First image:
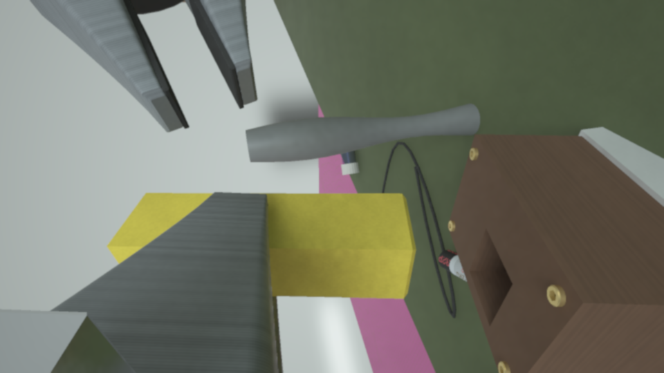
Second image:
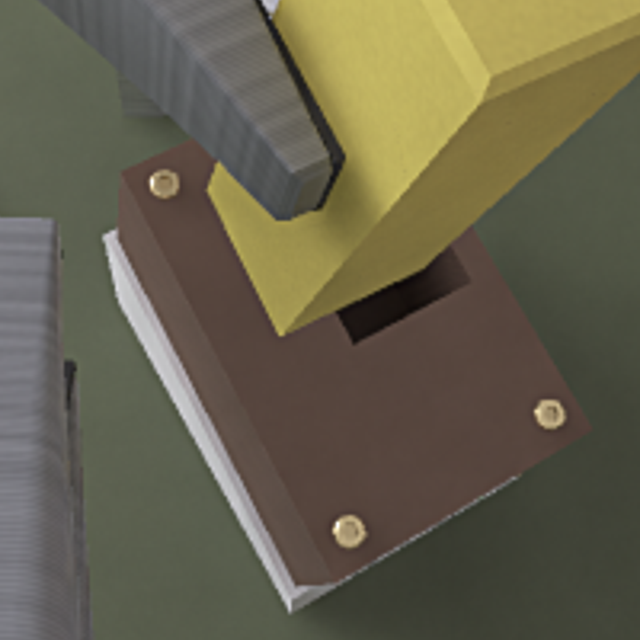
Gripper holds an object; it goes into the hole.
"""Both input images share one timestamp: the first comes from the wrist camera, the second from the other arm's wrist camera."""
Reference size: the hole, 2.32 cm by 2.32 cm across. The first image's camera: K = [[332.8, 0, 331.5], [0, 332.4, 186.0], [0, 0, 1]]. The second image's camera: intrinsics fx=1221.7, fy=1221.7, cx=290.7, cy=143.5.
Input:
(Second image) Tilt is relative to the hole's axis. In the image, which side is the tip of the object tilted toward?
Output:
Left
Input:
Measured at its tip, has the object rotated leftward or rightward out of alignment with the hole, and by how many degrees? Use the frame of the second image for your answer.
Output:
Leftward, 2°
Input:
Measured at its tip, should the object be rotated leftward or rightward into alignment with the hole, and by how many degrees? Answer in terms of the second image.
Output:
Rightward, 2°
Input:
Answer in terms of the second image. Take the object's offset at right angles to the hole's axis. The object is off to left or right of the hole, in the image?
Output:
Left
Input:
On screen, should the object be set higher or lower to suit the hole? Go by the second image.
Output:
higher
